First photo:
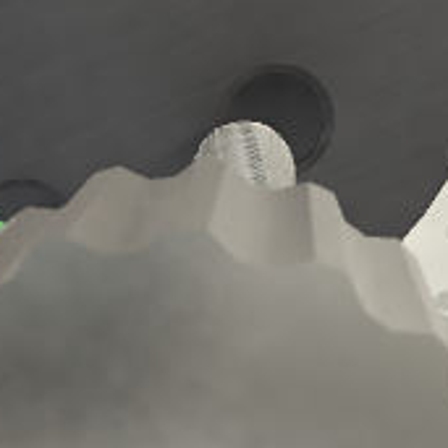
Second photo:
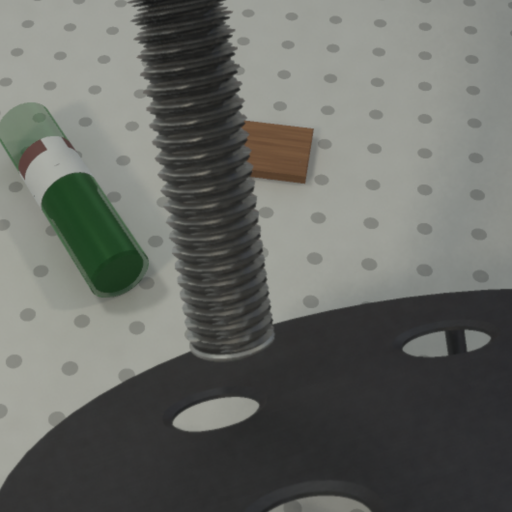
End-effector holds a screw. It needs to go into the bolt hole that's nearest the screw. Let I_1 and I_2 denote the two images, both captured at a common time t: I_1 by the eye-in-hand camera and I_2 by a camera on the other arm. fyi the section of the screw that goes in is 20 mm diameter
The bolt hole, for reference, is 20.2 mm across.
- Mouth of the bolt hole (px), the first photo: (273, 125)
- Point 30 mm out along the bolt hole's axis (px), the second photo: (185, 281)
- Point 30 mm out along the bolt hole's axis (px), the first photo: (283, 177)
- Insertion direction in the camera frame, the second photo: [0.23, 0.93, 0.29]
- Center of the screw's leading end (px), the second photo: (232, 343)
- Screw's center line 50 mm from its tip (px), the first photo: (228, 251)
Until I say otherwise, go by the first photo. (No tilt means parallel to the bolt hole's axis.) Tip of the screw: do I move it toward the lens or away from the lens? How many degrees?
Toward the lens, 7°
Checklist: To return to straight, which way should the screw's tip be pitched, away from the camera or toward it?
The tip should be pitched 7° toward the camera.
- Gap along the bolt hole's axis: 13 mm
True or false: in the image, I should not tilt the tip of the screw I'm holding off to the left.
False
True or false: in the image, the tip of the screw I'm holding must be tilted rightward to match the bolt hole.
False
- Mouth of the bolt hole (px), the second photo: (214, 407)
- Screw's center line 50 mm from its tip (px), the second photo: (197, 121)
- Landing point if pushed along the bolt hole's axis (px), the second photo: (243, 395)
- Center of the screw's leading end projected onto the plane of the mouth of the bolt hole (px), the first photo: (242, 150)
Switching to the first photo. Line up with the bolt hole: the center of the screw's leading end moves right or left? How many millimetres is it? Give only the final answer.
Right, 7 mm
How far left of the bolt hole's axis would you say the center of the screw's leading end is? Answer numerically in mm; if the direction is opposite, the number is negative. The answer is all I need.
+7
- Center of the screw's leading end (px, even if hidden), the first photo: (244, 171)
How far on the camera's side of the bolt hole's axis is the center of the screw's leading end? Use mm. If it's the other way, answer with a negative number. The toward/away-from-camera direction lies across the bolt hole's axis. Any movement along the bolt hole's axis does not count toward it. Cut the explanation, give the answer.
-4
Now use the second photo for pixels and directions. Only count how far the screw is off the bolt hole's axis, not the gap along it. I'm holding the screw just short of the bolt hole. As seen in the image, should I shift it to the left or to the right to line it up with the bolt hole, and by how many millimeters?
To the left, 7 mm
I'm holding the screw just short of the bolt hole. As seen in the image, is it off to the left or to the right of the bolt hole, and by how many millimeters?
To the right, 7 mm
